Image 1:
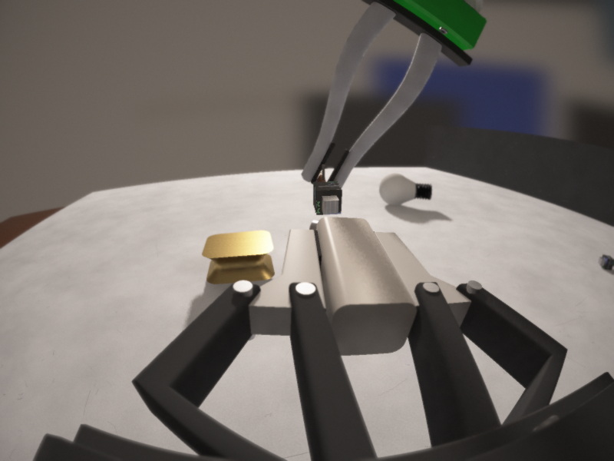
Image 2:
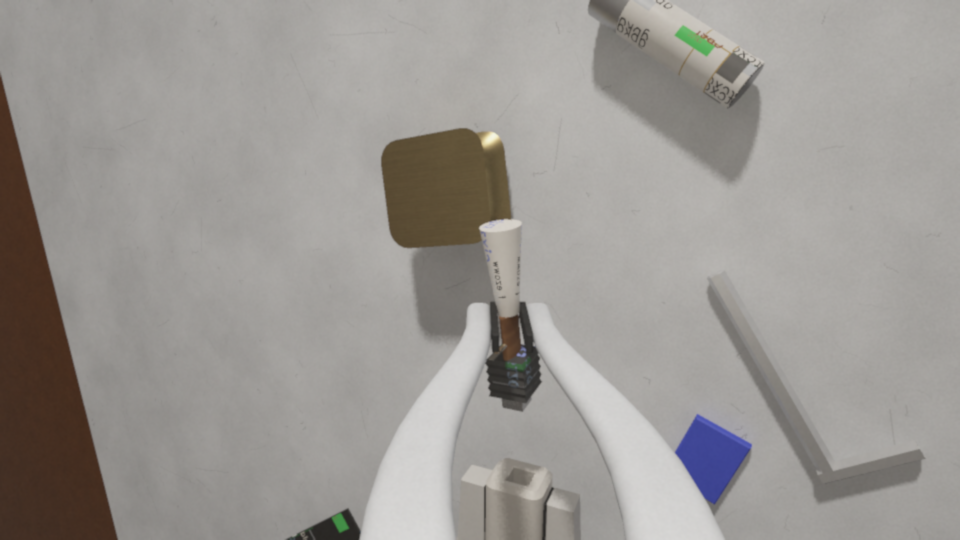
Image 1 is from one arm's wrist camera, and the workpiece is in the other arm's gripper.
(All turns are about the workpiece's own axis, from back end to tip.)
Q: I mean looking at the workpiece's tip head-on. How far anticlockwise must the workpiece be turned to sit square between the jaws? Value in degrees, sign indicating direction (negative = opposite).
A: -28
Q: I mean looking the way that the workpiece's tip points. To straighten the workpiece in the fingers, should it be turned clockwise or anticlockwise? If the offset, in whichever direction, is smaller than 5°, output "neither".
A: Anticlockwise
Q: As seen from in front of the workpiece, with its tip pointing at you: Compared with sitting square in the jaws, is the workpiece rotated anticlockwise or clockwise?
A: Anticlockwise
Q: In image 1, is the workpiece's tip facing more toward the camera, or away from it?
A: Toward
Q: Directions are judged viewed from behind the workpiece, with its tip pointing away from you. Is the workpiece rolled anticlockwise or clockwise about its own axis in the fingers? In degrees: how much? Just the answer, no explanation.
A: Clockwise, 28°
